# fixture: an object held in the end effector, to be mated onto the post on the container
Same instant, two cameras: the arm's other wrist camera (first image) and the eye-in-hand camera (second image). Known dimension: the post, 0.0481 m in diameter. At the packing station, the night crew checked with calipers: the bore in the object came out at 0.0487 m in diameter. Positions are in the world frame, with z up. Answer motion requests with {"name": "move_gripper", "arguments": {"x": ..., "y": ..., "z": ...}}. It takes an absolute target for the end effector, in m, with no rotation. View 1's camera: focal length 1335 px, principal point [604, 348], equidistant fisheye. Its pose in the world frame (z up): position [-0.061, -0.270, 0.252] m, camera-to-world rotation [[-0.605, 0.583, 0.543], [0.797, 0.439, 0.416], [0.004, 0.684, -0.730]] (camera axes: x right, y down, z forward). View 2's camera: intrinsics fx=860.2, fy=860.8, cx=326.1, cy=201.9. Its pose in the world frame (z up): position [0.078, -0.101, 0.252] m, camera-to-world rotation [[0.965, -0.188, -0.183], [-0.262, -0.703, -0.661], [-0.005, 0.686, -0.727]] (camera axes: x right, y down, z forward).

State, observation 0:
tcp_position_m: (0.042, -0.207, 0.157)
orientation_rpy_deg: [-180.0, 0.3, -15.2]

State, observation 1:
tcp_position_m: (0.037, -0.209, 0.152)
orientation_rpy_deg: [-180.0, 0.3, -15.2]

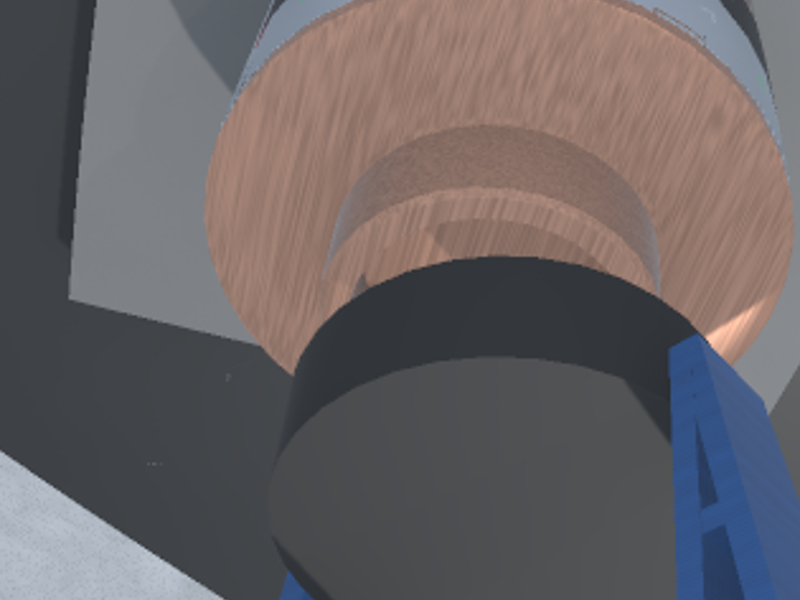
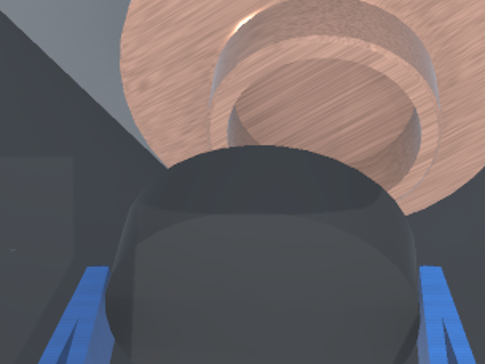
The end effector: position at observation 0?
(0.042, -0.207, 0.157)
